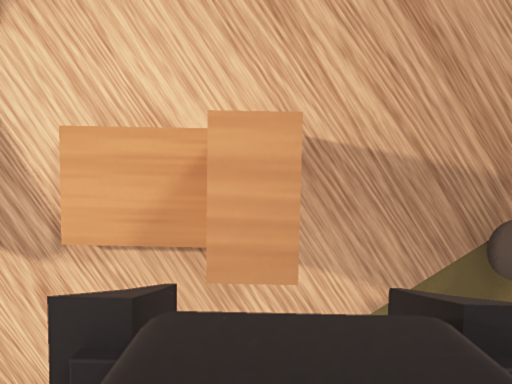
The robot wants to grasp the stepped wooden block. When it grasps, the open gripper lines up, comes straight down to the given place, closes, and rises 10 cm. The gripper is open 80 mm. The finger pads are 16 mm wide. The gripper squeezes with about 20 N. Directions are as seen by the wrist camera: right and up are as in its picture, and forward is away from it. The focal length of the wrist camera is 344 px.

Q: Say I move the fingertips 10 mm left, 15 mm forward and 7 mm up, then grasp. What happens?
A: It's held firmly, and lifts cleanly.
